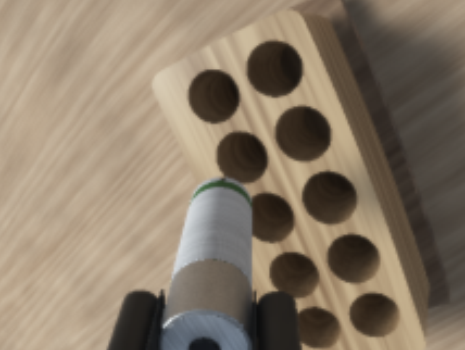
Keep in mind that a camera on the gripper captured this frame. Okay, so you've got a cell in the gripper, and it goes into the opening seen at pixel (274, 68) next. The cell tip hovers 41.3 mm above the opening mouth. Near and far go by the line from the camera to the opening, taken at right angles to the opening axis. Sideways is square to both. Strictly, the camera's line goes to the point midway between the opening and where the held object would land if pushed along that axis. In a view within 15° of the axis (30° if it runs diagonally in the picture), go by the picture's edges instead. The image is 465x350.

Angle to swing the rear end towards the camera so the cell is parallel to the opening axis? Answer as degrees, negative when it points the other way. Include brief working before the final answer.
Tip at (221, 205)
50 mm back along its center line: (209, 303)
If it were straight, that would be at (136, 280)
The difference has a component of 41.4 px towards the camera
At about 3.69 px/mm, that's 41.4 / 3.69 = 11.2 mm
Its rear end leans asin(11.2 / 50) = 13° that way, so its tip points away from the camera
So: -13

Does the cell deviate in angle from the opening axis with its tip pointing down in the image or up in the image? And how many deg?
up, 14 degrees

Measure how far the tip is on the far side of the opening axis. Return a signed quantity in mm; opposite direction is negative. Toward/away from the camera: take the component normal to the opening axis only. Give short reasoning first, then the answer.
Tip at (221, 205), opening at (274, 68)
Gap along the axis ≈ 41.3 mm
Pushed straight in, it lands at (263, 169)
Its miss has a component of 59.5 px away from the camera
Scale that way ≈ 2.65 px/mm
Offset = 59.5 / 2.65 = 22.5 mm
So: 22.5

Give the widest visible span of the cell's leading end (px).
61 px

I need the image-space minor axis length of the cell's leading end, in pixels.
55 px

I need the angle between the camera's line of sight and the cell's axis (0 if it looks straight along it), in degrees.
25 degrees

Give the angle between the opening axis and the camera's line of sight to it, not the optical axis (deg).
17 degrees

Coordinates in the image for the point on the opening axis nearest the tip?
(231, 79)
